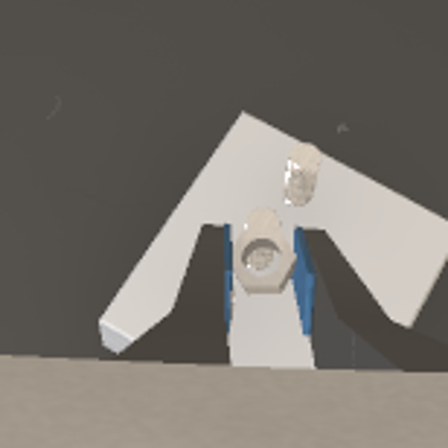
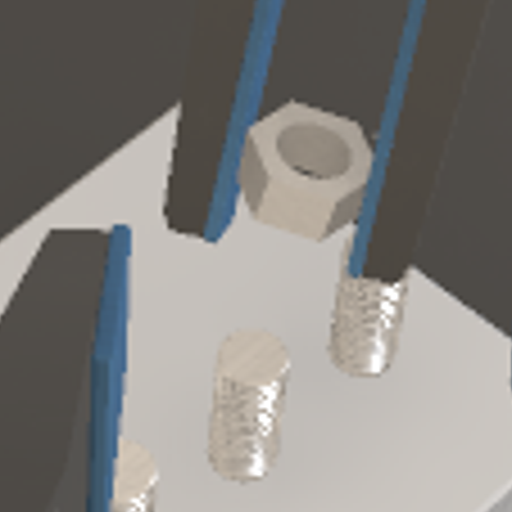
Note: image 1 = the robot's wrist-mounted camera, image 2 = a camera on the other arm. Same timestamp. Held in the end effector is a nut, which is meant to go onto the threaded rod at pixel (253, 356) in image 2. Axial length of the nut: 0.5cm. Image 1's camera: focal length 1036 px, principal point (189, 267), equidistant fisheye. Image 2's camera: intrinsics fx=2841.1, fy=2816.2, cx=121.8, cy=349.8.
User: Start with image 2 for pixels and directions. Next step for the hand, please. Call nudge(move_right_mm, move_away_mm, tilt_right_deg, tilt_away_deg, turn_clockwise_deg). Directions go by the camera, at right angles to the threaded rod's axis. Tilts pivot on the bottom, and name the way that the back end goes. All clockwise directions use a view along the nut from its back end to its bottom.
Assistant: nudge(-1.9, -11.3, -11, -7, 0)
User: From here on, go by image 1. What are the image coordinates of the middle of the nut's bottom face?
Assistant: (264, 265)
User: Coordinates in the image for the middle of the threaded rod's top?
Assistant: (263, 222)
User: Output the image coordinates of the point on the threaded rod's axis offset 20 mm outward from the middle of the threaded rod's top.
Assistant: (273, 166)
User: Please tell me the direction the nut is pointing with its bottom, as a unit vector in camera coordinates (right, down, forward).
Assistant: [0.16, 0.27, 0.95]
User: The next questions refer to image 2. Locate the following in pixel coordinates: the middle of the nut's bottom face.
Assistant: (296, 194)
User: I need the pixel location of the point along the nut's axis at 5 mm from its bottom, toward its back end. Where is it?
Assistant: (314, 151)
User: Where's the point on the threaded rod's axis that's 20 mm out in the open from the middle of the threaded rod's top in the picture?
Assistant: (271, 201)
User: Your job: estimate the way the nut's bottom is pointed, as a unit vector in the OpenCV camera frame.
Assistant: [-0.23, 0.64, 0.73]
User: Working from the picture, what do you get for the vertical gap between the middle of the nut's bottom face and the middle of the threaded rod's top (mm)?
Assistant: 7.4 mm
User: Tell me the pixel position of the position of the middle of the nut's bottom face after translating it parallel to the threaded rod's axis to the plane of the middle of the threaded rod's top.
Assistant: (289, 250)
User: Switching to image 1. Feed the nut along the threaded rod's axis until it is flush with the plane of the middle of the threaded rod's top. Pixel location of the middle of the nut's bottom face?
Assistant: (260, 283)
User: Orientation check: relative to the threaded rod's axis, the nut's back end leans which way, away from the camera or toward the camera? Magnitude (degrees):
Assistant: Toward, 10°
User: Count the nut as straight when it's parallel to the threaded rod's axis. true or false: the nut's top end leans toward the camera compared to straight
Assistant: true
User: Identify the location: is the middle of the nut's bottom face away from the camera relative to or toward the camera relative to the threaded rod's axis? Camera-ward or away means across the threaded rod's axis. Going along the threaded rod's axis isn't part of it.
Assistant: Toward
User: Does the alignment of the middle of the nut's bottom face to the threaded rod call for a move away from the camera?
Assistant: Yes
